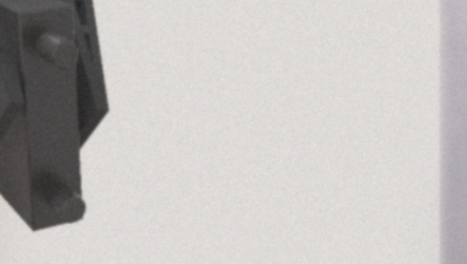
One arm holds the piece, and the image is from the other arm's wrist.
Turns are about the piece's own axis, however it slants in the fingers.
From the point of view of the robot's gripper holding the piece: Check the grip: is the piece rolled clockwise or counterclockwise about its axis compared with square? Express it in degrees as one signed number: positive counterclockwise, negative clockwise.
-16
